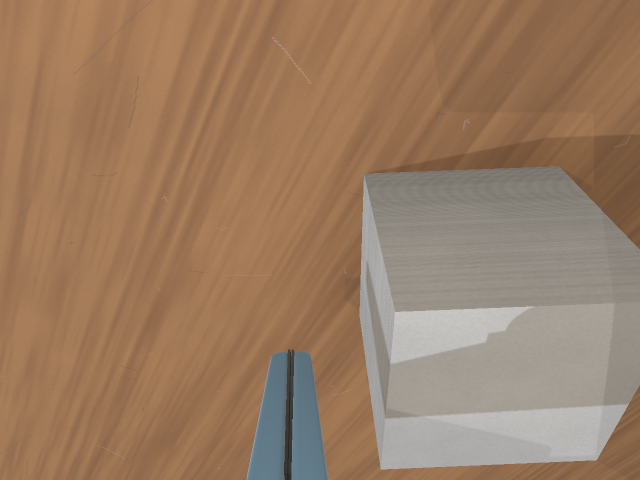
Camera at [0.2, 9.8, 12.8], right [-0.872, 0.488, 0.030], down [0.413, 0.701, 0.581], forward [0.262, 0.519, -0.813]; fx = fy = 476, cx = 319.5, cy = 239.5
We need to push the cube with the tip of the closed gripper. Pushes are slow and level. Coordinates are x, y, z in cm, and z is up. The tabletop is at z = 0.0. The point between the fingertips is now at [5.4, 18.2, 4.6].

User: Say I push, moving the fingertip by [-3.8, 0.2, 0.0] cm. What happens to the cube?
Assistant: It slides, and turns clockwise by about 15° (seen from above).

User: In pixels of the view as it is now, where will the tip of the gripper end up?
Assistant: [431, 313]

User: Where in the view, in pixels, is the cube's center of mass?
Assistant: [474, 310]

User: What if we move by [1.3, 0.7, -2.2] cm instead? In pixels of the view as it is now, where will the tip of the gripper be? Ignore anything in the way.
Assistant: [269, 334]

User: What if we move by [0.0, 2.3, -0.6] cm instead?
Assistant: [332, 390]
